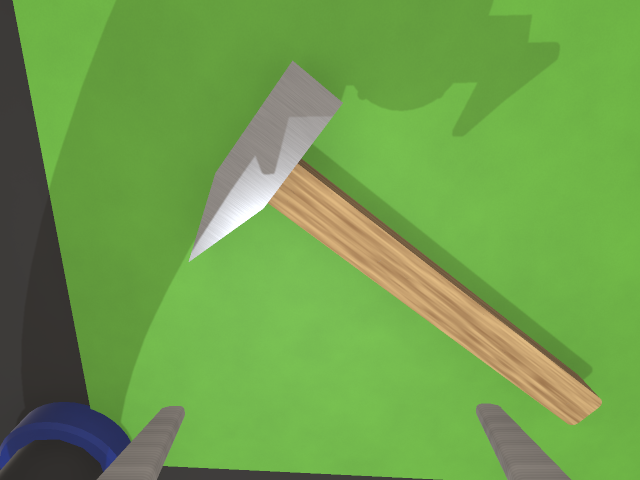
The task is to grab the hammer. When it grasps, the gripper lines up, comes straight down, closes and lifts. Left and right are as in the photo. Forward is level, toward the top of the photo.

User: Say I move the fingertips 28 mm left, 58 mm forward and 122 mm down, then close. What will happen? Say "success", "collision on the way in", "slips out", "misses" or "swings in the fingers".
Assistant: swings in the fingers

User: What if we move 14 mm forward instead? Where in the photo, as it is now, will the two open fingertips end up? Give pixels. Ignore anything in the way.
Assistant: (178, 369) and (483, 366)
